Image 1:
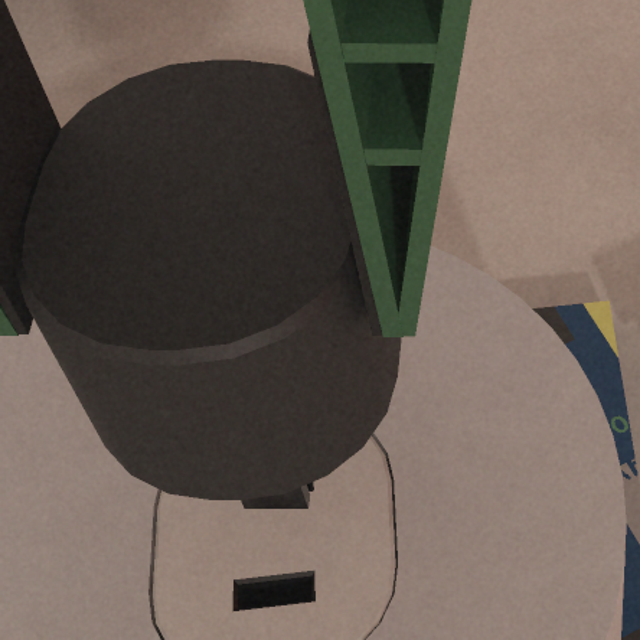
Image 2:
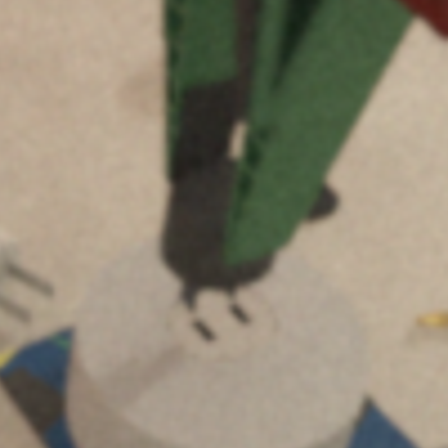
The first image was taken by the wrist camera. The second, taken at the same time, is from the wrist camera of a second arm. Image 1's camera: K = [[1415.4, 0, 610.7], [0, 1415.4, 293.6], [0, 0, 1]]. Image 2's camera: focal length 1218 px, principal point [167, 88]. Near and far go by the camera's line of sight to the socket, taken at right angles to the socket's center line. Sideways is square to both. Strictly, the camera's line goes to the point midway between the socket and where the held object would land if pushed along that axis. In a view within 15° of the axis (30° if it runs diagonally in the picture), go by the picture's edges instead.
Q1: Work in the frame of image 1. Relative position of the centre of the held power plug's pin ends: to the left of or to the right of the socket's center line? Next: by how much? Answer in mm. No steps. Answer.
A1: right, 4.2 mm
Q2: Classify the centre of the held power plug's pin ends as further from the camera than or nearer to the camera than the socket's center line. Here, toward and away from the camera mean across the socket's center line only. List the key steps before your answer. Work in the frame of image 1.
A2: Image 1: bottom at [286, 447], socket at [274, 534]
Image 2: bottom at [206, 300], socket at [222, 322]
Let g be the gap along the axis, d the offset away from image 1's camera, and s the offset to the right in image 1
s ≈ 4.2 mm
In image 1 it looks 7.6 mm out along the axis: 0.48 g + 0.88 d - 0.02 s = 7.6
In image 2 it looks 4.8 mm out along the axis: 0.69 g - 0.66 d + 0.31 s = 4.8
Solving: g = 8.8 mm, d = 3.9 mm
Final answer: further
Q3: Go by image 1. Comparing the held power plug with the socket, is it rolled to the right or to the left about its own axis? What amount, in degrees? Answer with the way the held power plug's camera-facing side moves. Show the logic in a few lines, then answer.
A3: Across its bottom, its midline runs from [255, 447] to [317, 447]
Matched to the socket, that would run from [255, 451] to [317, 444]
So it's rolled about 8° to the left
Final answer: left, 8°
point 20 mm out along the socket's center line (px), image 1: [235, 438]
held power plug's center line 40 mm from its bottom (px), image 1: [198, 194]
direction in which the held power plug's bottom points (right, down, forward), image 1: [-0.01, 0.59, 0.81]
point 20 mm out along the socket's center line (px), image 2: [233, 271]
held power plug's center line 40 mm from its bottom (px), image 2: [230, 190]
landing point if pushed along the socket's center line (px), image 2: [201, 322]
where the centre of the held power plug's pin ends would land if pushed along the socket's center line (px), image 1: [301, 489]
